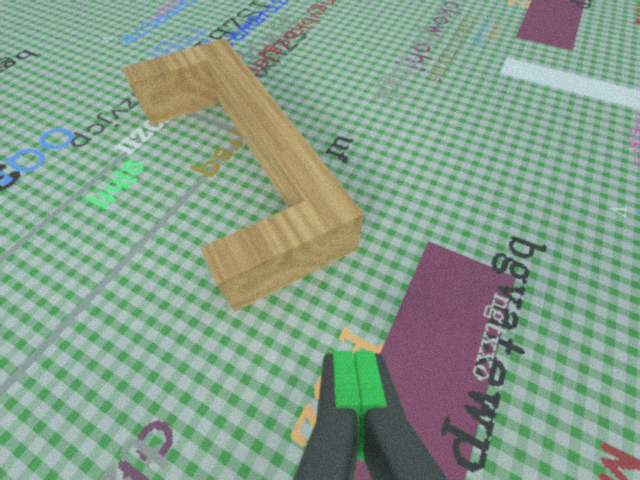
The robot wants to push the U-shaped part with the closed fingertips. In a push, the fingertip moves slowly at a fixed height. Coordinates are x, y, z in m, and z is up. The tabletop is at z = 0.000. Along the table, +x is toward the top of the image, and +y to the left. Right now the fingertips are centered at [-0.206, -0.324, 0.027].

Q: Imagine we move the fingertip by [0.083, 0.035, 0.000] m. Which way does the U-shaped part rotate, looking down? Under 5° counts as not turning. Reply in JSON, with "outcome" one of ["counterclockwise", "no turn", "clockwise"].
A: {"outcome": "no turn"}

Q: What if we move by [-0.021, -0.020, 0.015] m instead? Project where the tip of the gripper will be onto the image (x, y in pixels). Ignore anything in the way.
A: [434, 447]

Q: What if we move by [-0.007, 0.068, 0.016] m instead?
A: [126, 393]
